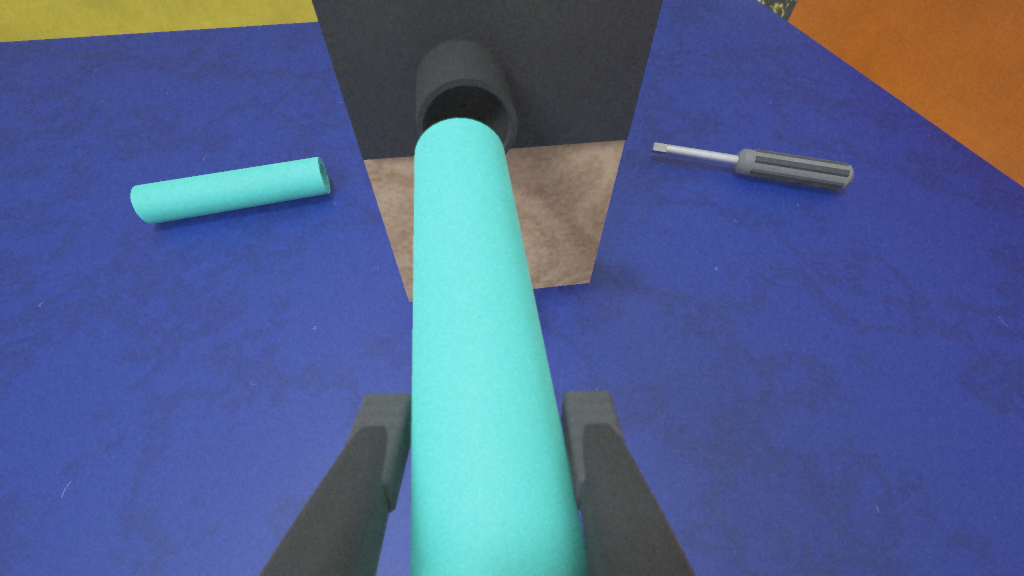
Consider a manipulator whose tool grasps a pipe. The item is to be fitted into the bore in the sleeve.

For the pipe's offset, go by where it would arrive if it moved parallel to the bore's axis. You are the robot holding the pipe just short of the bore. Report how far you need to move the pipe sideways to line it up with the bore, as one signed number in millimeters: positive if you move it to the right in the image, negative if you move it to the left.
+3.3 mm

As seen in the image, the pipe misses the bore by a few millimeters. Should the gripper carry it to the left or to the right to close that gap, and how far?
To the right, 3.3 mm

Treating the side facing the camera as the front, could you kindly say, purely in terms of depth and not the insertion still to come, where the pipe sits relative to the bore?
In front of it

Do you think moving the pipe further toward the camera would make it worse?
Yes
